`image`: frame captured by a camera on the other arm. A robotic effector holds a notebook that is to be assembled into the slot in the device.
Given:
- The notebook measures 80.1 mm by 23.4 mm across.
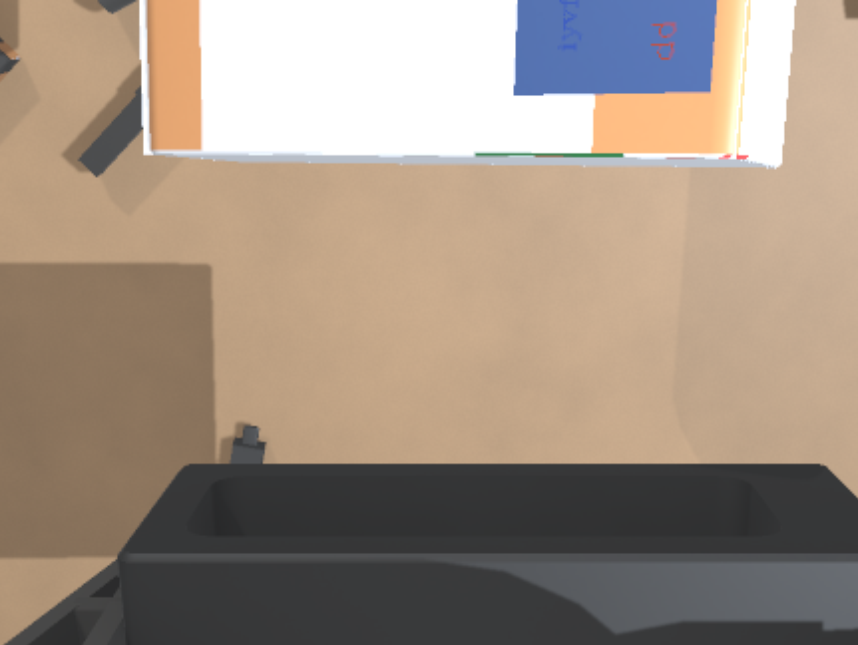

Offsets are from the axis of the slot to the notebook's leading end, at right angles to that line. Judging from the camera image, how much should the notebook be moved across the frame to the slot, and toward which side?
4.7 mm toward the right
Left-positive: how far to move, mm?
-4.7 mm
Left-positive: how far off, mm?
4.7 mm
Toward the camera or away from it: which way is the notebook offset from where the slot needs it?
Toward
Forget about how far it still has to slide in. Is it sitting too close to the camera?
Yes
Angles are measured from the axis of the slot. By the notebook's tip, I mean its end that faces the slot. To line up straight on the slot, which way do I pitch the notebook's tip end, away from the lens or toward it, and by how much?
Away from the lens, 6°
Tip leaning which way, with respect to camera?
Toward the camera.
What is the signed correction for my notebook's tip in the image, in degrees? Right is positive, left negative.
2°
